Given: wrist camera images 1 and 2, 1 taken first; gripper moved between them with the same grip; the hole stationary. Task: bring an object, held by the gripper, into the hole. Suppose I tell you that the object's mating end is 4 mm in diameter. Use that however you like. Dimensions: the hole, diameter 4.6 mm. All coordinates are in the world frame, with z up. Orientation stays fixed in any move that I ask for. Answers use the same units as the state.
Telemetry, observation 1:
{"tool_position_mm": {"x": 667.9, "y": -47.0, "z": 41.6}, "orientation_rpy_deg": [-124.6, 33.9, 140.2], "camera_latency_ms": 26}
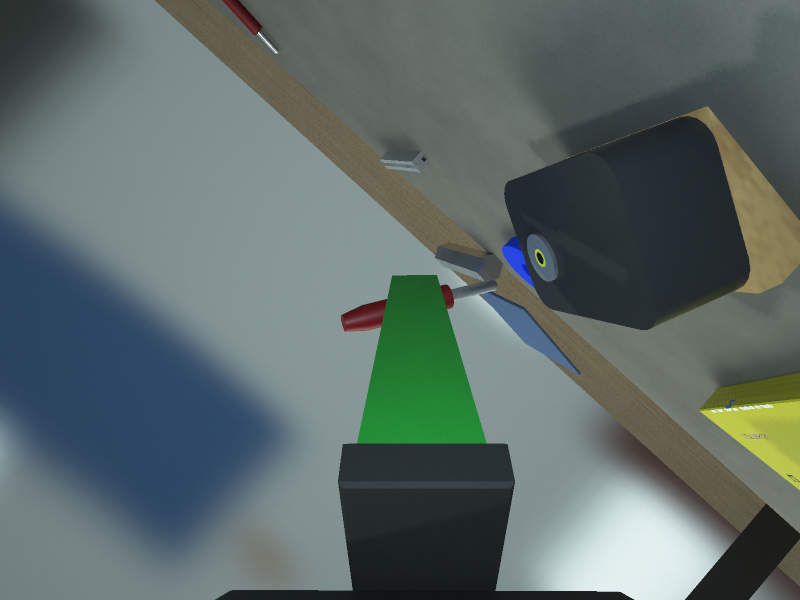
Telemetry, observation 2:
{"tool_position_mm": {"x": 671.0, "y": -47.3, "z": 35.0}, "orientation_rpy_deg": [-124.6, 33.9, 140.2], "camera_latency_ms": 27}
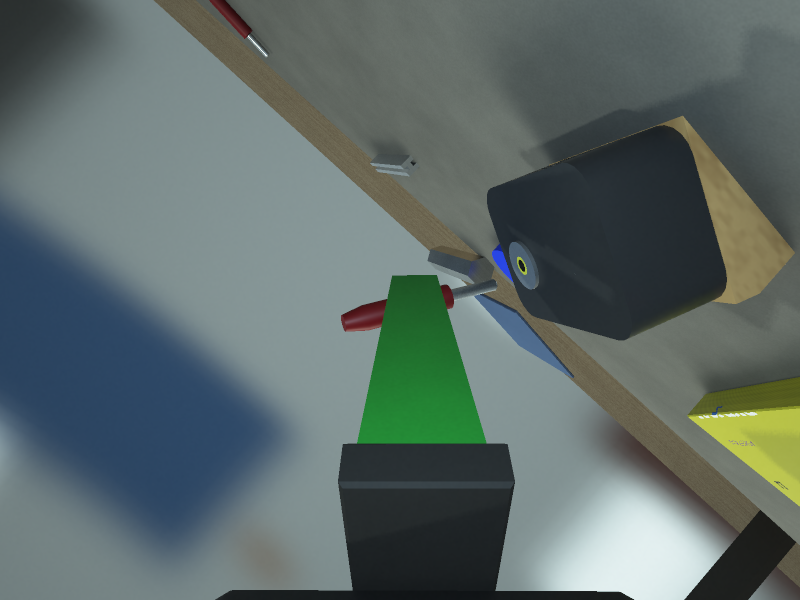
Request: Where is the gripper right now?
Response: {"x": 671.0, "y": -47.3, "z": 35.0}
